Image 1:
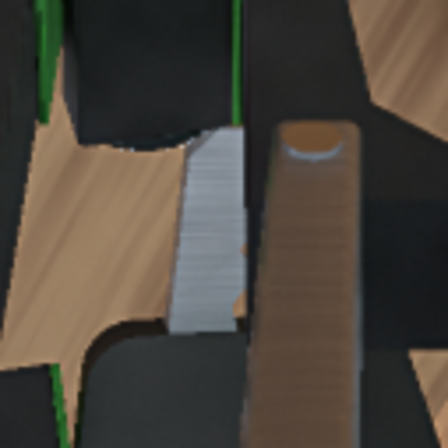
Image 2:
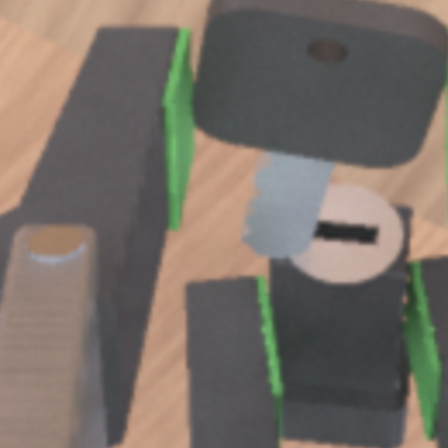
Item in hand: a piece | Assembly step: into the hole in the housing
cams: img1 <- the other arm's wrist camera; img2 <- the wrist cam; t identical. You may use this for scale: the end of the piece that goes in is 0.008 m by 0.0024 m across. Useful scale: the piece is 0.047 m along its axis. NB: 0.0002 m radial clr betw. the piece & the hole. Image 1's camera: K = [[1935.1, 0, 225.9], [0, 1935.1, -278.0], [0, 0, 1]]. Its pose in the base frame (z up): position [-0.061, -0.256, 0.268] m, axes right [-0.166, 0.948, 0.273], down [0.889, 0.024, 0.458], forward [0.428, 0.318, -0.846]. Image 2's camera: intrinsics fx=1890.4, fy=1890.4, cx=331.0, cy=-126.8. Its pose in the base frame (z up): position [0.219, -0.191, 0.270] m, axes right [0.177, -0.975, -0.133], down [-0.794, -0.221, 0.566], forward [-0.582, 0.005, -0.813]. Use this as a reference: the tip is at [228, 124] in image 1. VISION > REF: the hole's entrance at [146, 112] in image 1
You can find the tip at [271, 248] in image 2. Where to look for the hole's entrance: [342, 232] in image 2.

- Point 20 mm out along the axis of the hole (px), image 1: [149, 275]
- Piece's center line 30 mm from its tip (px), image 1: [195, 389]
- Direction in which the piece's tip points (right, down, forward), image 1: [0.11, -0.97, -0.21]
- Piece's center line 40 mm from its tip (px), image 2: [326, 48]
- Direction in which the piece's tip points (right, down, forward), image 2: [-0.16, 0.64, 0.75]
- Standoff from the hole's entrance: 0.4 mm
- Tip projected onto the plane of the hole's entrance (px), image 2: [271, 250]
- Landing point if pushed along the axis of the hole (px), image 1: [228, 120]
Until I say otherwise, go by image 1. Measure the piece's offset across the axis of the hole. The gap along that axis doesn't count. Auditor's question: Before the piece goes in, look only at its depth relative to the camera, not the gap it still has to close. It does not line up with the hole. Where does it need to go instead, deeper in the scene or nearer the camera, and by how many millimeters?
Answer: Deeper in the scene, 1.7 mm
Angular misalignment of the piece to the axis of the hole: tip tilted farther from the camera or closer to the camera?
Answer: Farther
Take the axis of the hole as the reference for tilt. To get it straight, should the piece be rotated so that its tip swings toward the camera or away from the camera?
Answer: Toward the camera
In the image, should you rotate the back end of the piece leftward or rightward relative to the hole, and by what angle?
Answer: Rightward, 6.8°
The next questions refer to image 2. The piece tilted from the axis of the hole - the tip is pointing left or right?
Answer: Left
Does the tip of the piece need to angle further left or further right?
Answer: Further right
